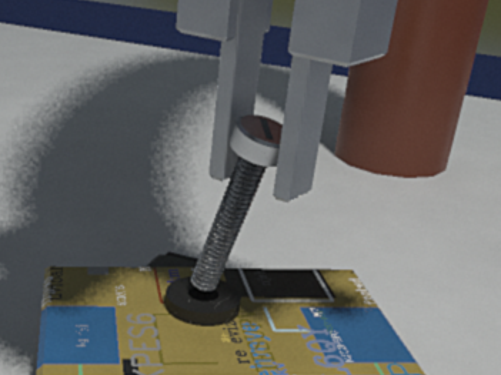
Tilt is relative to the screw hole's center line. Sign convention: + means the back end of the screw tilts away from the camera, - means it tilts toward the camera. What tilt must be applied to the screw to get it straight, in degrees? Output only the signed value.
+10
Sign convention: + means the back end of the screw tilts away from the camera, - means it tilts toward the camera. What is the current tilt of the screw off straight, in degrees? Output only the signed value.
-10
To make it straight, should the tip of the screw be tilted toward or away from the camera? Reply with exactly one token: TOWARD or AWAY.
TOWARD
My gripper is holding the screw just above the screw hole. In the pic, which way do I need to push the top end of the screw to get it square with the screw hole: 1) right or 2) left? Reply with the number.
2
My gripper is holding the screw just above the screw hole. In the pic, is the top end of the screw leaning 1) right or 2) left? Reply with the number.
1
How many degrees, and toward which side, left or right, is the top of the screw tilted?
13 degrees, right
